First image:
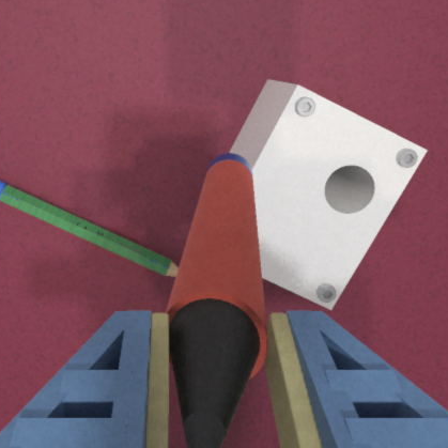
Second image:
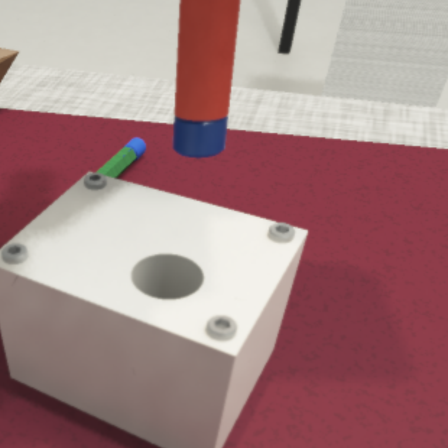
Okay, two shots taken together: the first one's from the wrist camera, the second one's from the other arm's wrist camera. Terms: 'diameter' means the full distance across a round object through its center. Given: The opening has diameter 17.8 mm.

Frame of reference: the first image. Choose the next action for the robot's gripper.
Swing the held marker's tail end 9° right, pivoting on its leading end. Move the held marker 43.6 mm right and 8.3 mm down in the image. Then slide it straight in.
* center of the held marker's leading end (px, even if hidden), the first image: (229, 174)
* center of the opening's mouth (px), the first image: (349, 189)
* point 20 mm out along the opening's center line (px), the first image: (377, 209)
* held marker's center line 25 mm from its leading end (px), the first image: (227, 200)
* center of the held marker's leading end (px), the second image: (198, 150)
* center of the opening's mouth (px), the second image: (167, 275)
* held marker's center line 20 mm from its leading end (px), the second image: (204, 72)
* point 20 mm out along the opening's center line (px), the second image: (172, 203)
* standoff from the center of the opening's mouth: 9.9 mm
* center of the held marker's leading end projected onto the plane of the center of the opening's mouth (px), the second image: (194, 182)
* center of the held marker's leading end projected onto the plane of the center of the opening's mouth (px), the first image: (226, 166)
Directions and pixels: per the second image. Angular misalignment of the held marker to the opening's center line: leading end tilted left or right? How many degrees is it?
2° right
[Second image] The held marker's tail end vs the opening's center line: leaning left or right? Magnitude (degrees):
2° left
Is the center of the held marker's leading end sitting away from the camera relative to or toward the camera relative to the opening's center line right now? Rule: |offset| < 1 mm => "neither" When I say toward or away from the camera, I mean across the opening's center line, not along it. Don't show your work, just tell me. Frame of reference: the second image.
away
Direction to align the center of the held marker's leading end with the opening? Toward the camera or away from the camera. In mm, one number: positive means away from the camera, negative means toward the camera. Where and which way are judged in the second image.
-44.1
